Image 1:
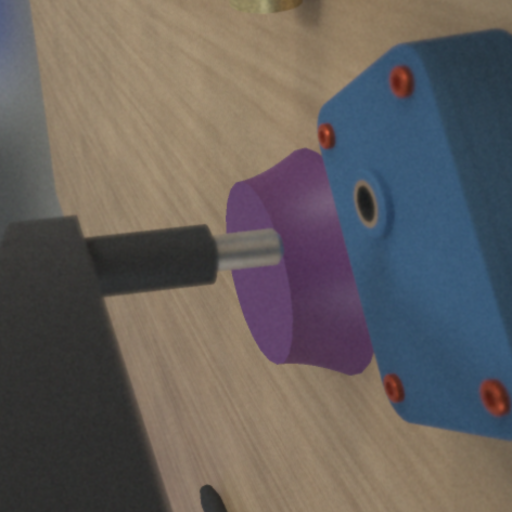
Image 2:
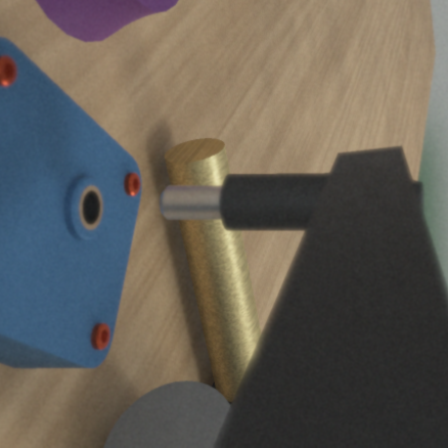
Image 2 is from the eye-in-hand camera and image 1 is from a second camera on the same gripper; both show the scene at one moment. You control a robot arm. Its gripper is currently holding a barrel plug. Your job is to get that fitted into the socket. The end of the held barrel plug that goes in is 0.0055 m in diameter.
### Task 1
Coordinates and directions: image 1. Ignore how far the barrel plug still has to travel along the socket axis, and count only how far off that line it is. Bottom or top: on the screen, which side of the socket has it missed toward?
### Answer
bottom
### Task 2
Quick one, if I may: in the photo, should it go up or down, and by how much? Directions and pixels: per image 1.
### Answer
Up, 4.1 mm
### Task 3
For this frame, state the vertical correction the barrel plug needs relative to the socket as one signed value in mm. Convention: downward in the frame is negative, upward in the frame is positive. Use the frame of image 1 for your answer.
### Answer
+4.1 mm
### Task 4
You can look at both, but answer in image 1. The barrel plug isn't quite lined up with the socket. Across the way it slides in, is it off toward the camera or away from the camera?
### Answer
toward
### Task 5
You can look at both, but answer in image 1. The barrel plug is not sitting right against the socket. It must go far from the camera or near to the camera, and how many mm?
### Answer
Far from the camera, by 1.8 mm.
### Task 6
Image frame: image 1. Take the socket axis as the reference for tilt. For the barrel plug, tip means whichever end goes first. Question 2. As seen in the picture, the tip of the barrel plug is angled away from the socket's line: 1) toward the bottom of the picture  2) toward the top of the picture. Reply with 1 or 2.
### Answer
1
